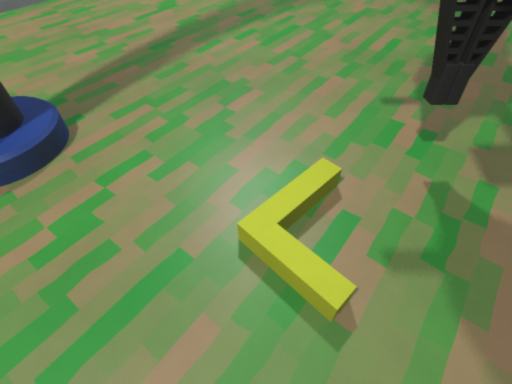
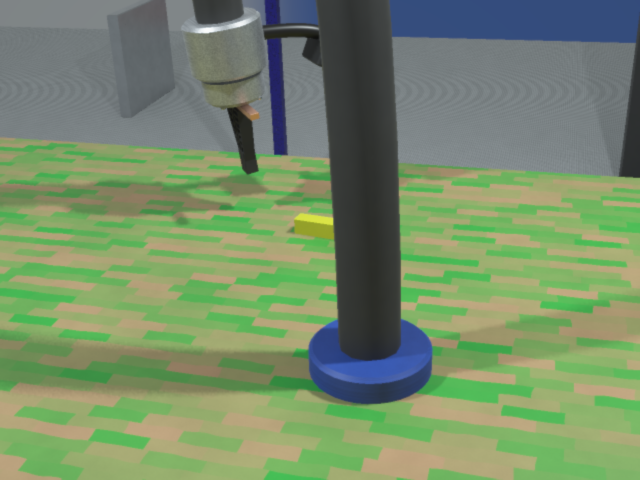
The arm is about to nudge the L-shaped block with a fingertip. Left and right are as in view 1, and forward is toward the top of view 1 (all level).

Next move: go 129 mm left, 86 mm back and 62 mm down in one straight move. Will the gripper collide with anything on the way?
Yes
